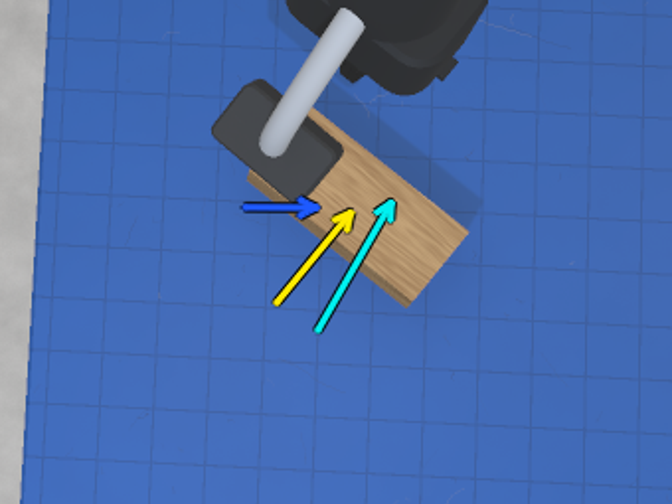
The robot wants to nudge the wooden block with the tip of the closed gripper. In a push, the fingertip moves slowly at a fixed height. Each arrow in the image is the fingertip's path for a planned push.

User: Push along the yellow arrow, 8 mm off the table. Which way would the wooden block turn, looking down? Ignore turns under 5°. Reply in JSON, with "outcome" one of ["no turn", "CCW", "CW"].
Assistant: {"outcome": "no turn"}
